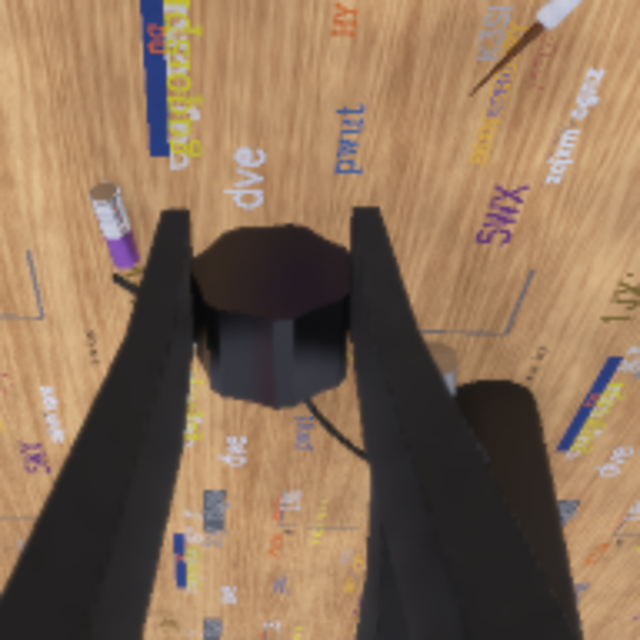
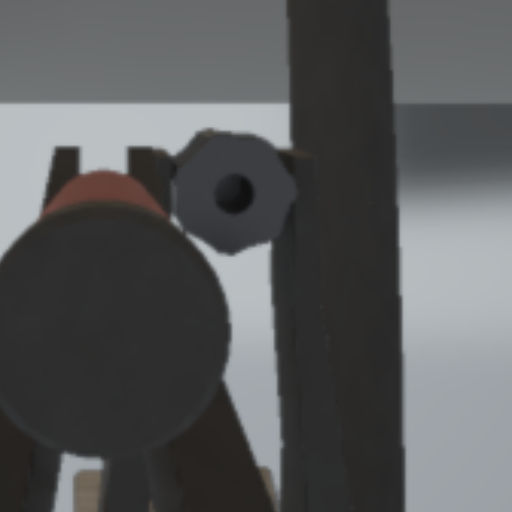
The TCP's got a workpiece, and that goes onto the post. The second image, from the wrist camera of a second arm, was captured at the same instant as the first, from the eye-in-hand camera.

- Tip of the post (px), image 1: (434, 358)
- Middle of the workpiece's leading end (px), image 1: (273, 355)
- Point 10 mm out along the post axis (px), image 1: (438, 313)
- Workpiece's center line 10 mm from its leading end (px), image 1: (273, 306)
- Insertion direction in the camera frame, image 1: [0.03, 0.80, 0.60]
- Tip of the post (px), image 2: (103, 189)
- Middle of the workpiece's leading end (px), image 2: (234, 194)
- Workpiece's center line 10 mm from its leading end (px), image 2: (226, 187)
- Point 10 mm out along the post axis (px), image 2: (103, 186)
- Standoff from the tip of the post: 0.29 cm
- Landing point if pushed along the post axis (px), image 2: (236, 195)
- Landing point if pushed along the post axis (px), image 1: (274, 367)

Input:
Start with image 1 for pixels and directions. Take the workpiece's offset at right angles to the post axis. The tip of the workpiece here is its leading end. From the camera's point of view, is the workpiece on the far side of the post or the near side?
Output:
The near side

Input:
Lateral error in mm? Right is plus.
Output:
-26.2 mm

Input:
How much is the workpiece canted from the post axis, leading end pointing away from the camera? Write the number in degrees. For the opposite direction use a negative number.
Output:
-4

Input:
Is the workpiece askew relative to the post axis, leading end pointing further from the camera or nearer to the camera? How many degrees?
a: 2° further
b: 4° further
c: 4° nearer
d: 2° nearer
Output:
c

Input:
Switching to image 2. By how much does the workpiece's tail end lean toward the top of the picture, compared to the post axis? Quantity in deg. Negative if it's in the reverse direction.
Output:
4

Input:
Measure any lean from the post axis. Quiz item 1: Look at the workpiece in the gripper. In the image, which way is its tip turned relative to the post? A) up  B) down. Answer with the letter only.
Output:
B

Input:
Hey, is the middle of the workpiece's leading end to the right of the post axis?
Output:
Yes
